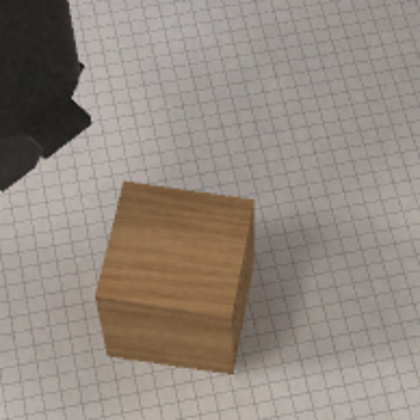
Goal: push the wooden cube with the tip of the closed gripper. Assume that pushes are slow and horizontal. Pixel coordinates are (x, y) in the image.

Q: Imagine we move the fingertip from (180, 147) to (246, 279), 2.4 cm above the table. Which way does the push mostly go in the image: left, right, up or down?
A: down

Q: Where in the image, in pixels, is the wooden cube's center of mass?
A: (179, 279)

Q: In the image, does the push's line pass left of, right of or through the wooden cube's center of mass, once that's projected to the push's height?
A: Right of it

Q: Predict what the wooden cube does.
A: It slides, and turns clockwise by about 35° (seen from above).
